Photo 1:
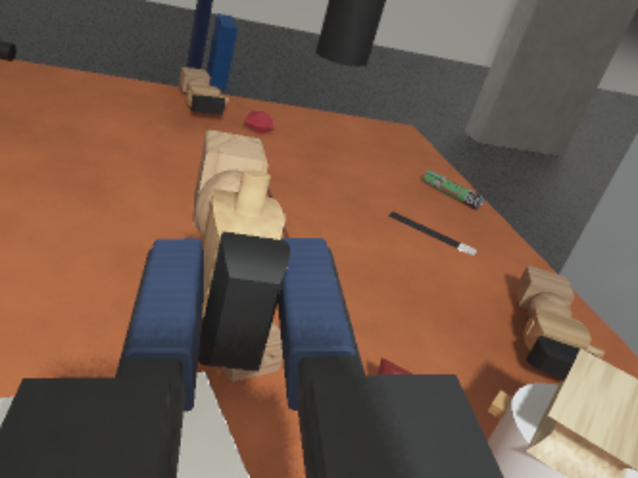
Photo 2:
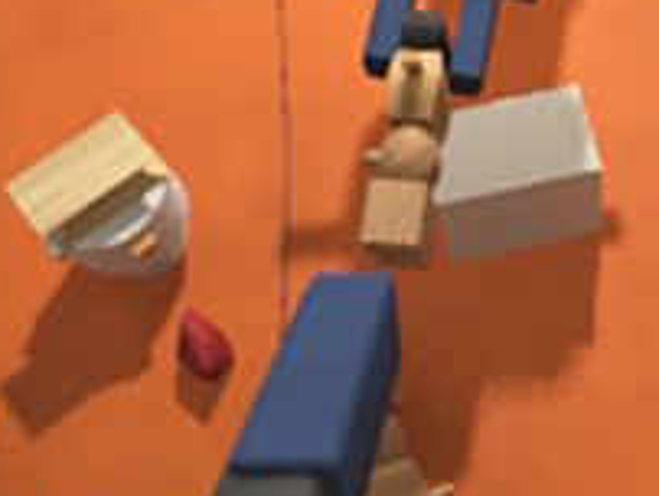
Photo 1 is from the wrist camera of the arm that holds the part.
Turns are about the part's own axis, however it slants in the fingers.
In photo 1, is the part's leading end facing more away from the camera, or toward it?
Away
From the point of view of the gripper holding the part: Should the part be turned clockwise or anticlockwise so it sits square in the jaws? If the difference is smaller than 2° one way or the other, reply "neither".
Anticlockwise
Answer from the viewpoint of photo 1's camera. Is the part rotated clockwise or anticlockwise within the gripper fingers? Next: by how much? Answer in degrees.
Clockwise, 12°
